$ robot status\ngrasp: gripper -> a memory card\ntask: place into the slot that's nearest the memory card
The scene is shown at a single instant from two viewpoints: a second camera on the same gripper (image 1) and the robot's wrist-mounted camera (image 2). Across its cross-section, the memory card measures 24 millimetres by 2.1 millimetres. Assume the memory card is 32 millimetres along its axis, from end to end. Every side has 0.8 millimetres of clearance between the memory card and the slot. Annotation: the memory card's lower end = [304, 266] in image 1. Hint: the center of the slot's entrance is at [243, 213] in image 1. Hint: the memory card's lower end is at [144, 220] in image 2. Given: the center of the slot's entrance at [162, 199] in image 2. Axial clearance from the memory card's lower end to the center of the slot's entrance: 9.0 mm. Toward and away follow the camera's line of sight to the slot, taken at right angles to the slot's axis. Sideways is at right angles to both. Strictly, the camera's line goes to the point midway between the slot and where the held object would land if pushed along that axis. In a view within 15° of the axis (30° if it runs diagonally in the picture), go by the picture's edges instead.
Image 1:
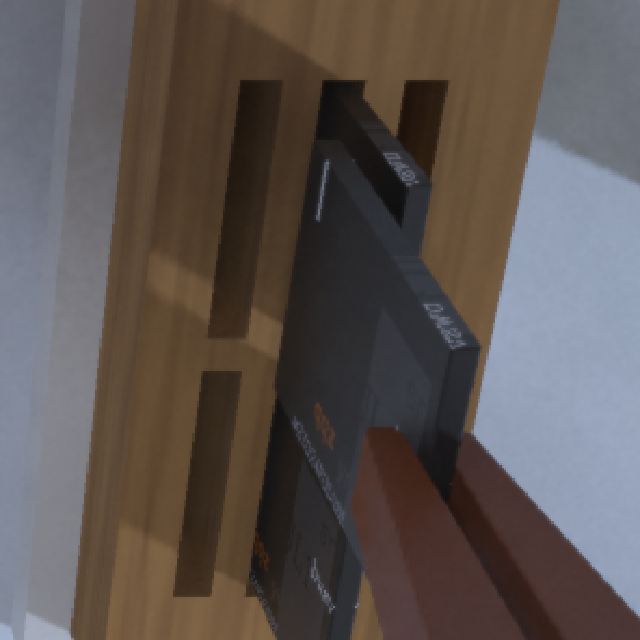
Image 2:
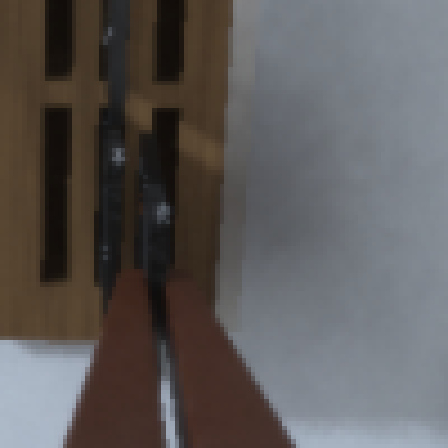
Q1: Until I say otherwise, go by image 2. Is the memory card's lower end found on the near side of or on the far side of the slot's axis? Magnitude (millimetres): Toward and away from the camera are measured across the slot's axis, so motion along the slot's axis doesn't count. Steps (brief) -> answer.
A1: Image 2: leading end at [144, 220], slot at [162, 199]
Image 1: leading end at [304, 266], slot at [243, 213]
Let g be the gap along the axis, d the offset away from image 2's camera, and s the offset to the right in image 2
s ≈ -2.7 mm
In image 2 it looks 2.4 mm out along the axis: 0.38 g + 0.93 d + 0.01 s = 2.4
In image 1 it looks 6.3 mm out along the axis: 0.51 g - 0.78 d - 0.36 s = 6.3
Solving: g = 8.9 mm, d = -1.0 mm
Answer: 1.0 mm to the near side

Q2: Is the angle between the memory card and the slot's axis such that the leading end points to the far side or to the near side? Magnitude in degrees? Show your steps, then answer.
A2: If it were straight, the memory card would be seen about 23° from end-on
It's seen about 21° from end-on
Its rear end leans 23 - 21 = 2° to the near side, so its leading end points to the far side
Answer: 2° to the far side

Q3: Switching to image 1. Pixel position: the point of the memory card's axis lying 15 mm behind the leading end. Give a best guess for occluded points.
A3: [359, 362]

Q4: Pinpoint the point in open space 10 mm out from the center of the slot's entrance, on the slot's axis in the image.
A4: [275, 266]

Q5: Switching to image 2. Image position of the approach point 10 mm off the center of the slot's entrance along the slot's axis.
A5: [166, 228]

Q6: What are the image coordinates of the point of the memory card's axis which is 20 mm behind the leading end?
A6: [150, 281]

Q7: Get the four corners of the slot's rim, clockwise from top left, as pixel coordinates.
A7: [152, 107], [180, 107], [172, 287], [145, 286]

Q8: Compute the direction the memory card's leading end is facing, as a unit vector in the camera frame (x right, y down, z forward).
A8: [-0.01, -0.38, 0.92]

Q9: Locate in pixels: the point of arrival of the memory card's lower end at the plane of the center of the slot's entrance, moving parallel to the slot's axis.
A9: [141, 194]

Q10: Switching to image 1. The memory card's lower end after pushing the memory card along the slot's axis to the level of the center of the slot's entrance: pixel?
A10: [275, 218]
